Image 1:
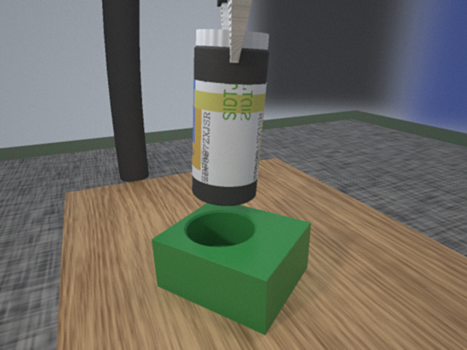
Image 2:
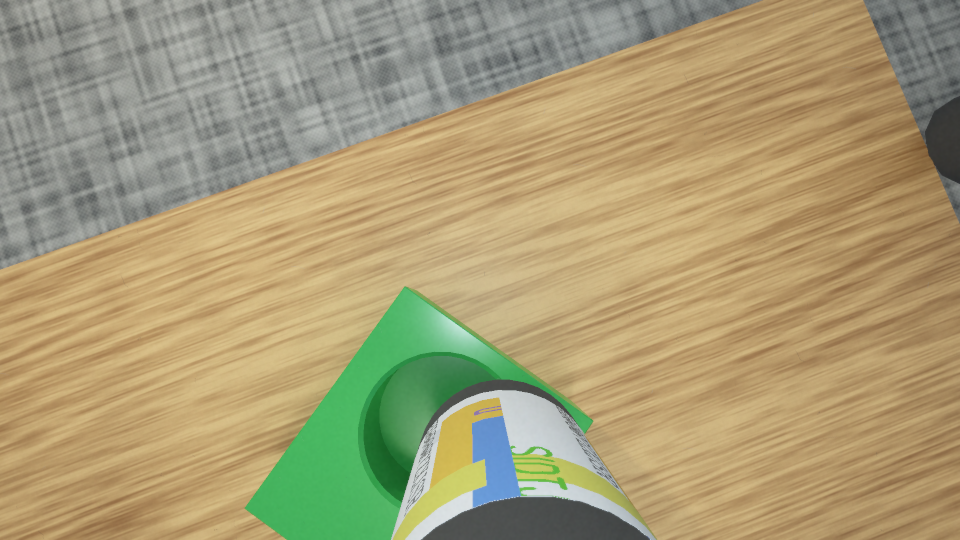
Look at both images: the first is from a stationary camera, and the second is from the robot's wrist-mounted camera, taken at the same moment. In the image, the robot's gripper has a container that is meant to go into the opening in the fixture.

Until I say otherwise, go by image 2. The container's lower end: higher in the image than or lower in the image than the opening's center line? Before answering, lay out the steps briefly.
Leading end at (501, 462), opening at (440, 434)
Gap along the axis ≈ 24.2 mm
Pushed straight in, it lands at (498, 446)
Its miss has a component of 12.2 px down in the image
Scale that way ≈ 2.39 px/mm
Offset = 12.2 / 2.39 = 5.1 mm
Answer: lower

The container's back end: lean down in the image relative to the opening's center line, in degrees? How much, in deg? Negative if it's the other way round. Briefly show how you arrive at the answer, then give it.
Leading end at (501, 462)
50 mm back along its center line: (511, 523)
If it were straight, that would be at (511, 510)
The difference has a component of 13.1 px down in the image
At about 3.54 px/mm, that's 13.1 / 3.54 = 3.7 mm
Its back end leans asin(3.7 / 50) = 4° that way, so its leading end points up in the image
Answer: +4

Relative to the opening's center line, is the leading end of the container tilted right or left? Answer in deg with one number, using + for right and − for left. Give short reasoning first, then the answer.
Leading end at (501, 462)
50 mm back along its center line: (511, 523)
If it were straight, that would be at (511, 510)
The difference has a component of 0.1 px left
At about 3.44 px/mm, that's 0.1 / 3.44 = 0.0 mm
Its back end leans asin(0.0 / 50) = 0° that way
Answer: 0
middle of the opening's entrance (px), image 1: (220, 226)
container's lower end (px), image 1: (224, 192)
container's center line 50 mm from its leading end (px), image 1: (226, 144)
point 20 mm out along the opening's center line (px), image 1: (220, 207)
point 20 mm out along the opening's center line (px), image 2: (437, 446)
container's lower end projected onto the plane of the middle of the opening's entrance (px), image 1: (224, 214)

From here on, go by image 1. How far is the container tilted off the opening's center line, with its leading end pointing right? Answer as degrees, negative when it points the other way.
-4

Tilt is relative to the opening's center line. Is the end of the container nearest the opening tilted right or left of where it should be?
left
